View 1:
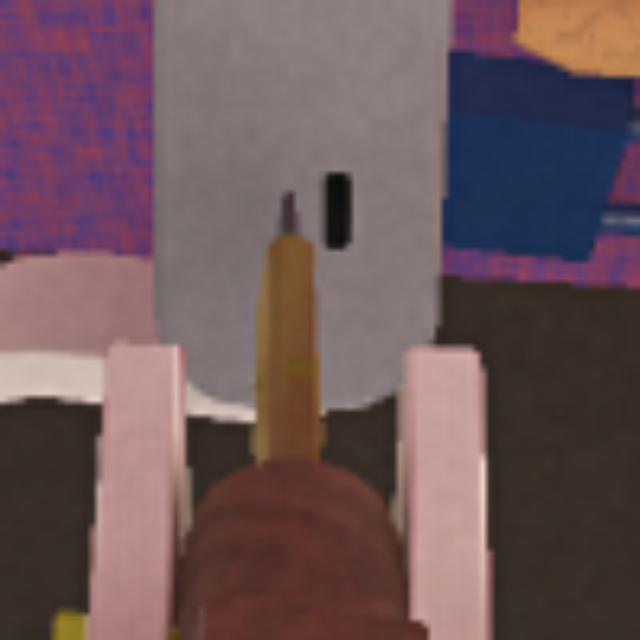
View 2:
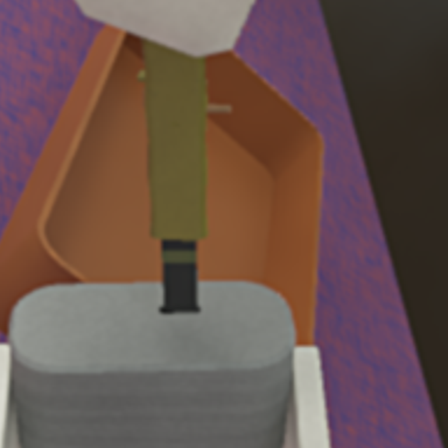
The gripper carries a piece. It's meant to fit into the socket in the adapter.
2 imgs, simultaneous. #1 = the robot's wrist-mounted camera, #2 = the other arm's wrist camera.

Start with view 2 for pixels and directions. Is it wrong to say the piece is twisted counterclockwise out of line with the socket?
Yes
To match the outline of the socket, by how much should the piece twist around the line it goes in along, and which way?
Anticlockwise, 8°.
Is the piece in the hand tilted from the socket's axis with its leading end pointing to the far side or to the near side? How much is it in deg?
1 deg to the near side
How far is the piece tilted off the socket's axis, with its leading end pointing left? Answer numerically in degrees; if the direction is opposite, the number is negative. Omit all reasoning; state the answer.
-2
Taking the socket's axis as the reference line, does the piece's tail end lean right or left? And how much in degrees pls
2 deg left
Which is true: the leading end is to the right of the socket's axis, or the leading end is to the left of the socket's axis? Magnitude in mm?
0.1 mm right
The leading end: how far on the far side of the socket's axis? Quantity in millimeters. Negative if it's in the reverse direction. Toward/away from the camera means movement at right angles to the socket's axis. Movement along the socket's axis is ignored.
-2.9
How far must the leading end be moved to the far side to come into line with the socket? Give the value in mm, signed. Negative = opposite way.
+2.9
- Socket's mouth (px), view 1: (337, 210)
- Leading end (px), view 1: (284, 223)
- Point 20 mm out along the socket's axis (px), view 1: (338, 368)
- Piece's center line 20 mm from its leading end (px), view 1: (286, 369)
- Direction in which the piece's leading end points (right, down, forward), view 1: [0.01, -0.43, 0.90]
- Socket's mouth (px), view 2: (179, 309)
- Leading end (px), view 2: (180, 310)
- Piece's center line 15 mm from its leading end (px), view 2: (177, 187)
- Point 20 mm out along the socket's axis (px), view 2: (183, 147)
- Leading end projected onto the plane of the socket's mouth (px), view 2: (180, 324)
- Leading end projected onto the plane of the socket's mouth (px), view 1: (284, 209)
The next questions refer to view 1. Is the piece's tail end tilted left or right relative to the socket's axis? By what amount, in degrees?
1 deg right
